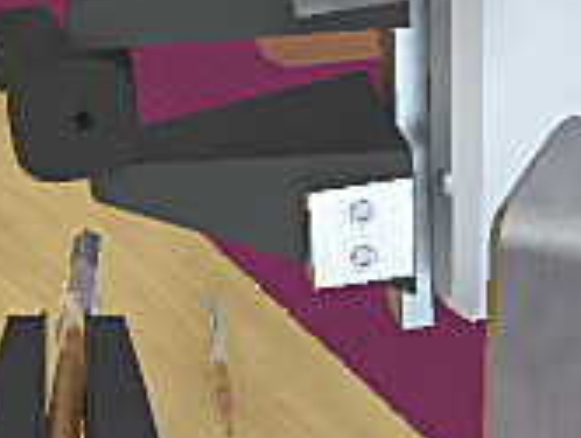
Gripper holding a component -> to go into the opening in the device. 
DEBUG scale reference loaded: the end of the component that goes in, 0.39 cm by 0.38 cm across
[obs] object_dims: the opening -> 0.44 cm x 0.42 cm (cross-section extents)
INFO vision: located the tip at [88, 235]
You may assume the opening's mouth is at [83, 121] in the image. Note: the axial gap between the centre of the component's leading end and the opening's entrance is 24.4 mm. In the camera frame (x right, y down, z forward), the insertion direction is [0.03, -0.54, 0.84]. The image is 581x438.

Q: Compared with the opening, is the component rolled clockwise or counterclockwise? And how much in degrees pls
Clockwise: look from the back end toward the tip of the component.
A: Can't tell exactly from this view: somewhere between 12.0° clockwise and 23.0° counterclockwise. A closer look or another angle would help.
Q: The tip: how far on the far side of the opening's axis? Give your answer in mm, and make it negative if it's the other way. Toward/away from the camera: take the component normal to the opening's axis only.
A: 7.7
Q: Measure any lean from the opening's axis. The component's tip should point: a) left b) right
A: a
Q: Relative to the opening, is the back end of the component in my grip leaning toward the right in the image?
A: No
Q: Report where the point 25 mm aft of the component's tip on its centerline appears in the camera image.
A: [77, 321]
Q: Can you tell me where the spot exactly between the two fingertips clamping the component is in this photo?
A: [66, 359]
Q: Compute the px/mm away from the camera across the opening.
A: 6.0
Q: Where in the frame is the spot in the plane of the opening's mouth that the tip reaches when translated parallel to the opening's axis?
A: [90, 167]
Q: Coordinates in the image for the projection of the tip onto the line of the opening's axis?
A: [80, 186]
